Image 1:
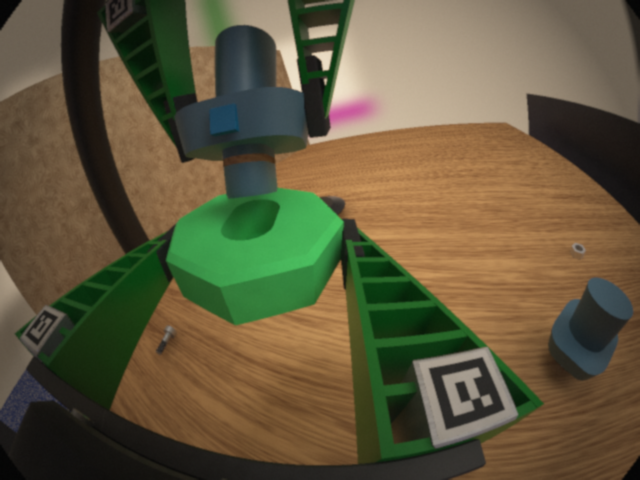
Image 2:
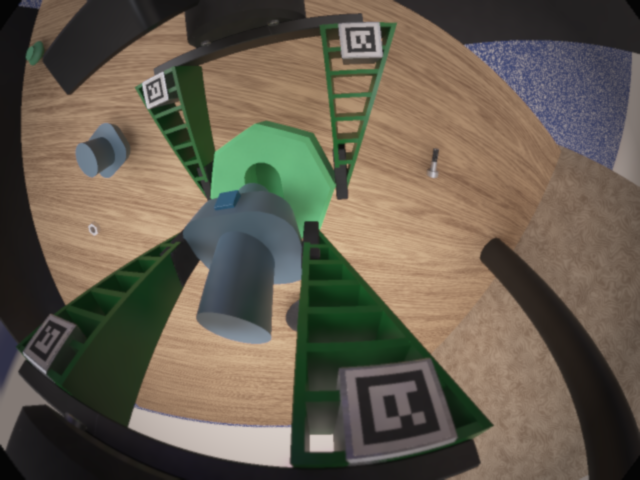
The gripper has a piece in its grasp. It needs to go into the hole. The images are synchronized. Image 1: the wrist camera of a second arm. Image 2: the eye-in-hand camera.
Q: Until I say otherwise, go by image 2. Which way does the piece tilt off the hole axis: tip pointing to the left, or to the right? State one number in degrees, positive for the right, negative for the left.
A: -6.4

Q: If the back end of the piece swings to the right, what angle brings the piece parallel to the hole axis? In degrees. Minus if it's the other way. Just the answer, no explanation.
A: -6.4

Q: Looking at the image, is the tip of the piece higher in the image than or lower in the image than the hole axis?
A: lower

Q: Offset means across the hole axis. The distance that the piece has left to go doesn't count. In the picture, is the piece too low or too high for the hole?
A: It's too low in the picture.

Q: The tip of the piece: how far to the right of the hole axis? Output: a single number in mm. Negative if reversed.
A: -1.1

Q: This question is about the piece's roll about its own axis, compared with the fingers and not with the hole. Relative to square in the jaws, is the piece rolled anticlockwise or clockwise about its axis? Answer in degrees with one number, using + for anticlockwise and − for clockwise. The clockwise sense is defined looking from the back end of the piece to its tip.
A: 8.7

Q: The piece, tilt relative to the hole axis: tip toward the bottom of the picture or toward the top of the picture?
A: up

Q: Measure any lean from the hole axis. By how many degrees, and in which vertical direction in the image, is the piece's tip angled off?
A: 18.9° up
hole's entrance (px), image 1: (251, 216)
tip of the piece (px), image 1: (254, 194)
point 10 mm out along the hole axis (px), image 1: (248, 193)
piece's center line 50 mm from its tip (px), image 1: (246, 75)
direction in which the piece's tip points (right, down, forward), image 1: [0.08, 0.97, 0.23]
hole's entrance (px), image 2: (264, 193)
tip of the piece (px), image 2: (258, 204)
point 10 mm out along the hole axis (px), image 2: (258, 200)
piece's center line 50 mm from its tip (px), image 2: (240, 296)
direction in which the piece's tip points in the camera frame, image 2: [-0.02, -0.78, 0.63]
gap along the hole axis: 8.1 mm
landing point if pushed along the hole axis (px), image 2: (263, 198)
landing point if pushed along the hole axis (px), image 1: (256, 213)

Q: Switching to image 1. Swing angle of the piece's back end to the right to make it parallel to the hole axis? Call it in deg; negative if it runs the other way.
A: -1.7

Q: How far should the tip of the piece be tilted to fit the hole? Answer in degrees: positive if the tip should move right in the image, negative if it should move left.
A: +1.7°

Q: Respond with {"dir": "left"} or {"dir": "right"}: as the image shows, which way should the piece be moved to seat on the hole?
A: {"dir": "left"}
